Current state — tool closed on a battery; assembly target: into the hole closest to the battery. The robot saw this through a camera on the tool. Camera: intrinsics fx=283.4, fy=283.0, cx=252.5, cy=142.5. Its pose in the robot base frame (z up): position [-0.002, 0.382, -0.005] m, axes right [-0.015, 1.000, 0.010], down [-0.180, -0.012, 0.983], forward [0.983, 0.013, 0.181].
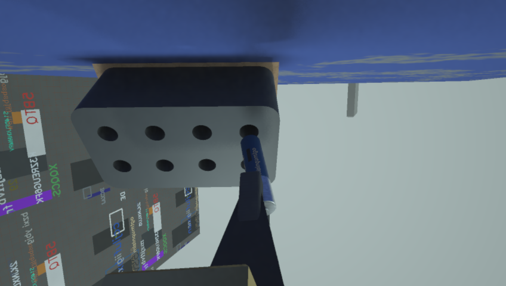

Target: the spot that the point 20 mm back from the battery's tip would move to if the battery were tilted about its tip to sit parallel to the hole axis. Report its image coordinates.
[250, 169]
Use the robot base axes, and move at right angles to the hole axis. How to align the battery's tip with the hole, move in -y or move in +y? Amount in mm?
-y, 1 mm
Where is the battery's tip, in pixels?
[250, 142]
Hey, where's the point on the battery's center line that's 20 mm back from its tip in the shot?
[255, 168]
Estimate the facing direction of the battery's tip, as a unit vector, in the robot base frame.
[0.86, -0.12, -0.50]
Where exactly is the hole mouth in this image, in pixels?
[249, 132]
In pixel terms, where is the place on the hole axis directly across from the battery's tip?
[249, 141]
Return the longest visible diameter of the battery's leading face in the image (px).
19 px
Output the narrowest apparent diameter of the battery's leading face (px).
14 px
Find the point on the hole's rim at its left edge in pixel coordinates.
[239, 132]
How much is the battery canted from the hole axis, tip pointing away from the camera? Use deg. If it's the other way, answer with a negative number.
+1
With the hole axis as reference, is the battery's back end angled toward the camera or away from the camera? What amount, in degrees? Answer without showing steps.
Toward, 1 deg
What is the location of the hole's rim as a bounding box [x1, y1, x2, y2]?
[239, 124, 258, 139]
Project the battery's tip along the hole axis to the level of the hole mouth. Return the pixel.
[250, 132]
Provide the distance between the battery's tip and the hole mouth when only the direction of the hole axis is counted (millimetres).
8 mm
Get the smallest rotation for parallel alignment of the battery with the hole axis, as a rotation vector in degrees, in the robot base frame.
[4, 1, 6]
